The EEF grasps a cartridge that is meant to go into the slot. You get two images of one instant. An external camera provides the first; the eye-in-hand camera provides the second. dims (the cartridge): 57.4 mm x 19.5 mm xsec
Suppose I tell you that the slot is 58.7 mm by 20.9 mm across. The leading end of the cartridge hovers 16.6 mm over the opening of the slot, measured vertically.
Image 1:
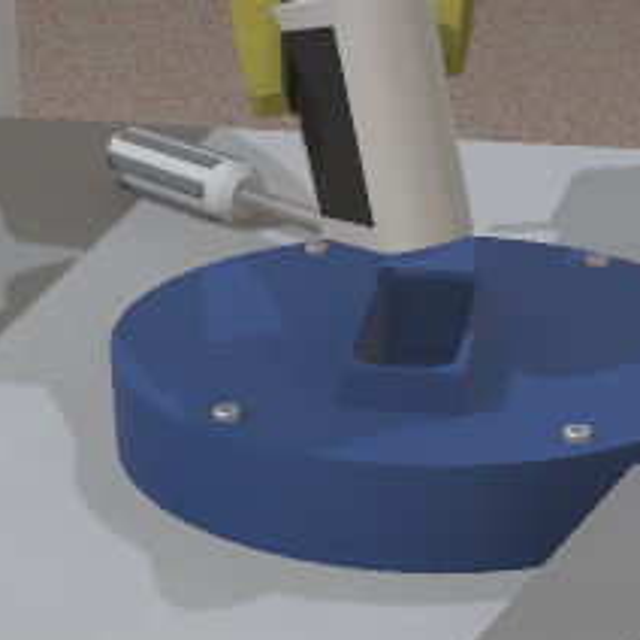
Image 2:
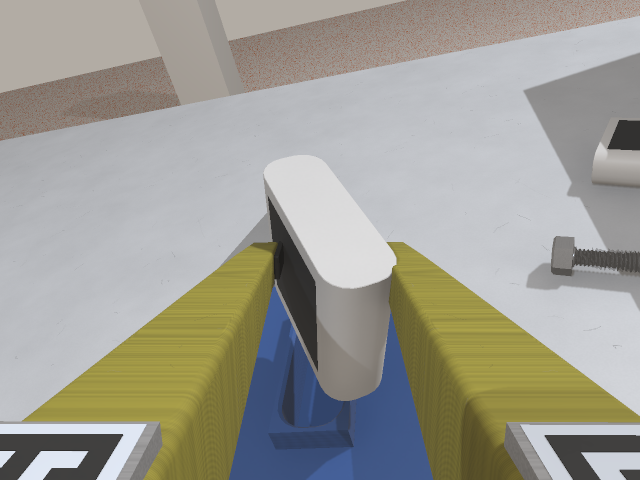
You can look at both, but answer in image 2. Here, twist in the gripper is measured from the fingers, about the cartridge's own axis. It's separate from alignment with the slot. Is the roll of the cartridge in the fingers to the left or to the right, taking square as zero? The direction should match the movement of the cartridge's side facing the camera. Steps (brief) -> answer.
Across its bottom, its midline runs from x=296, y=334 to x=350, y=316
Square in the fingers, that would run from x=294, y=325 to x=353, y=325
So it's rolled about 23° to the right
So: right
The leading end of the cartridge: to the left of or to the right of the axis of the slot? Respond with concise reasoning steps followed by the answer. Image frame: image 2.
Bottom at x=323, y=325, slot at x=318, y=352
Gap along the axis ≈ 16.6 mm
Pushed straight in, it lands at x=334, y=358
Its miss has a component of 13.4 px to the right
Scale that way ≈ 2.81 px/mm
Offset = 13.4 / 2.81 = 4.8 mm
So: right
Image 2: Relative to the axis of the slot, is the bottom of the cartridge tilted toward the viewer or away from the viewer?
away
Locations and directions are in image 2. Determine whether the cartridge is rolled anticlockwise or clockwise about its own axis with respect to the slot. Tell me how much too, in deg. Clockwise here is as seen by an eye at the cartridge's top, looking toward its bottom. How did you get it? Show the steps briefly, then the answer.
Across its bottom, its midline runs from x=296, y=334 to x=350, y=316
Matched to the slot, that would run from x=295, y=323 to x=353, y=327
So it's rolled about 28° anticlockwise
So: anticlockwise, 28 deg
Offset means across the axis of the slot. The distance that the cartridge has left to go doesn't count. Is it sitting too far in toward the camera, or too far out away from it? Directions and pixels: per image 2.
Too far in toward the camera
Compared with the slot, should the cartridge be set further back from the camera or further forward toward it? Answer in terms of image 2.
Further back
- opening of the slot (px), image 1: x=419, y=316
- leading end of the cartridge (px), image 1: x=394, y=234
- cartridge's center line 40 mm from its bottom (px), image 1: x=354, y=37
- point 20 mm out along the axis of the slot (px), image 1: x=421, y=224
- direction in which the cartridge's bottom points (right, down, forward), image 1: [0.21, 0.90, 0.39]
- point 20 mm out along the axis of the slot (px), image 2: x=304, y=312
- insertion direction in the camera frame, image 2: [0.23, 0.81, 0.54]
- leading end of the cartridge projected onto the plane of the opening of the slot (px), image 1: x=392, y=309
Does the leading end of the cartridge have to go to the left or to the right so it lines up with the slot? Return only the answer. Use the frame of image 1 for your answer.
right
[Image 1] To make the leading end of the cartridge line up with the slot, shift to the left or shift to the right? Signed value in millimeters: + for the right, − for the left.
+5.8
